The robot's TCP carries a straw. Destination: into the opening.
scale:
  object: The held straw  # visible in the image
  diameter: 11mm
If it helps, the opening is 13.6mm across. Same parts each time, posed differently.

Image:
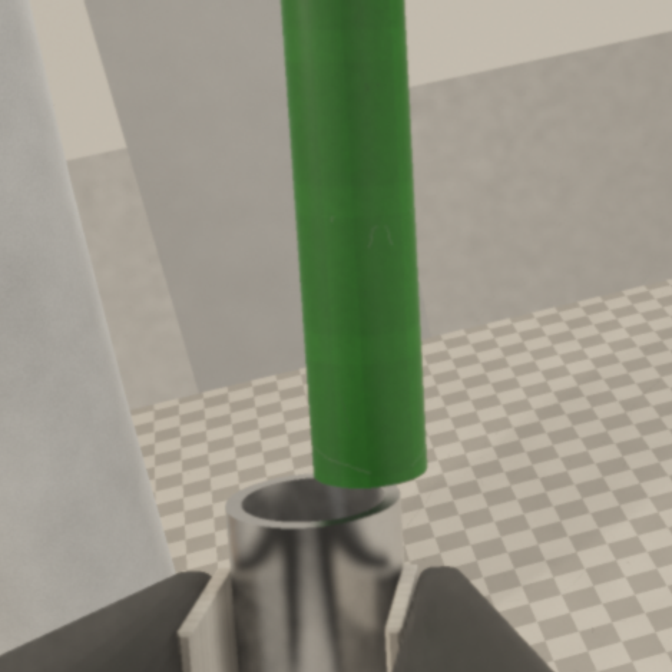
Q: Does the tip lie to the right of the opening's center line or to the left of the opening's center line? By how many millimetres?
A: right, 5.6 mm
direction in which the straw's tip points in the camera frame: [0.02, 0.96, 0.26]

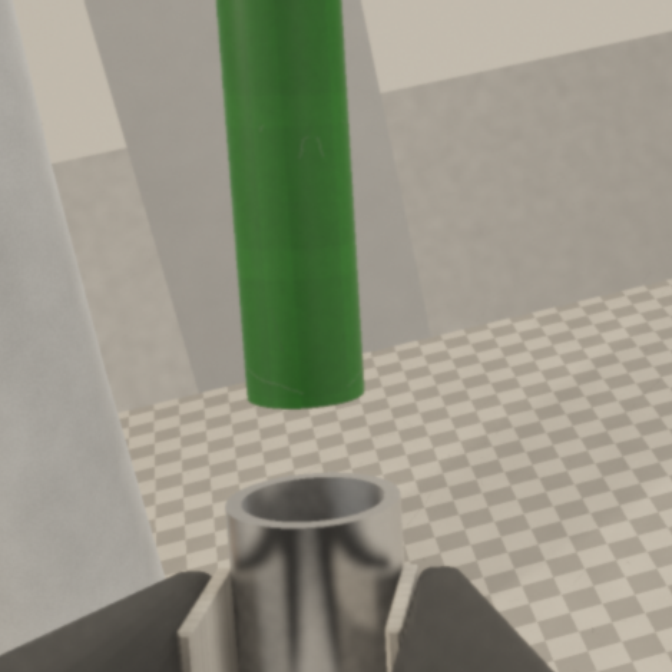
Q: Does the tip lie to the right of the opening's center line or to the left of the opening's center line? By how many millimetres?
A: 0.0 mm
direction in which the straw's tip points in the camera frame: [0.02, 0.97, 0.25]

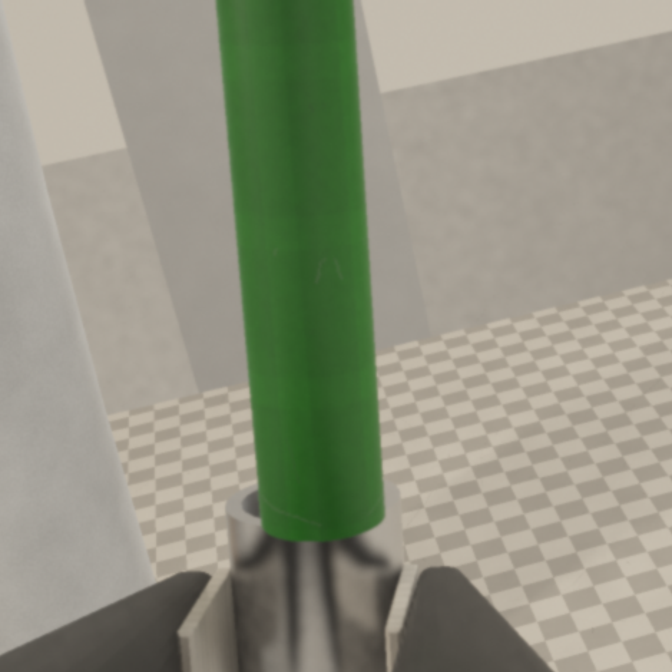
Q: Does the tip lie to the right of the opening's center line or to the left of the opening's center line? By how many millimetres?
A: right, 0.8 mm
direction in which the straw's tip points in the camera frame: [0.02, 0.96, 0.29]
